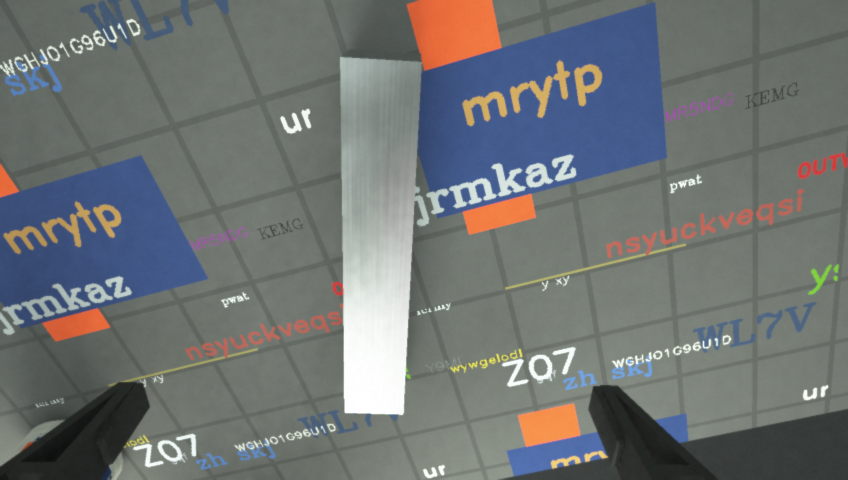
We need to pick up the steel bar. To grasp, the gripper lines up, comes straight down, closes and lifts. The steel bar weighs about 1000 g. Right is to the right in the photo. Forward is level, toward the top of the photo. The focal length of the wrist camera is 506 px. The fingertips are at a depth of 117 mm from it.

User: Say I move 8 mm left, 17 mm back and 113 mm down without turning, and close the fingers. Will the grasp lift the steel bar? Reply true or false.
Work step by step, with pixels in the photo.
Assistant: Open fingertips: (261, 243) and (490, 246)
Their height above the table: 12 mm
Way in: clear.
The fingers overlap it by 15 mm from their tips.
Width at the pads: 28 mm
Once gripped, the pads press on it head-on.
Weight: about 1000 g
Center of mass: (379, 251), 2 mm horizontally from the middle of where it's gripped
The pads can hold that.
Answer: true

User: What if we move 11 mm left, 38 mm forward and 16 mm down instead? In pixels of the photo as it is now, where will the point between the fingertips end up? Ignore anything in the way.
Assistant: (320, 219)

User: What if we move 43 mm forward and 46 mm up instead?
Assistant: (318, 396)

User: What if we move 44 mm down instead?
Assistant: (382, 294)

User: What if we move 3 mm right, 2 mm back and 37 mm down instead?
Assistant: (390, 313)

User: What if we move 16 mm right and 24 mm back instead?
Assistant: (436, 468)
